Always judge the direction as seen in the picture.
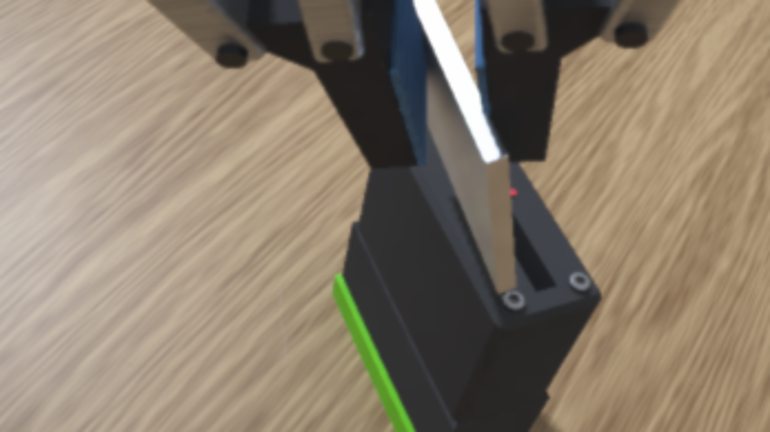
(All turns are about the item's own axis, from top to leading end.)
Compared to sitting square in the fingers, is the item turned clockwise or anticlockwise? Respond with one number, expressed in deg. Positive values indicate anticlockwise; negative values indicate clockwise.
19
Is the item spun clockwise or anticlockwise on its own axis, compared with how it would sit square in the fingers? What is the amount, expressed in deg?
19° anticlockwise
